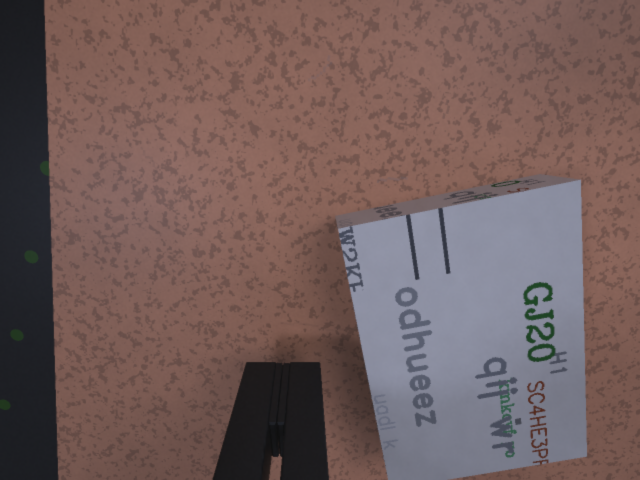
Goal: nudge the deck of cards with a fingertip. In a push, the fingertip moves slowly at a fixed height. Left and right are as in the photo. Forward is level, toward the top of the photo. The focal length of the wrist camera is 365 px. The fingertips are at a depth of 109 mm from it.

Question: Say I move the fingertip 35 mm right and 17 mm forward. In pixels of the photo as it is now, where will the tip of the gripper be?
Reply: (405, 326)

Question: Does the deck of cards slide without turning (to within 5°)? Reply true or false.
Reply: false

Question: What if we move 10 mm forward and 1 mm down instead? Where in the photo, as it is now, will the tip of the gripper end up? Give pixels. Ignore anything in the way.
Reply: (283, 346)
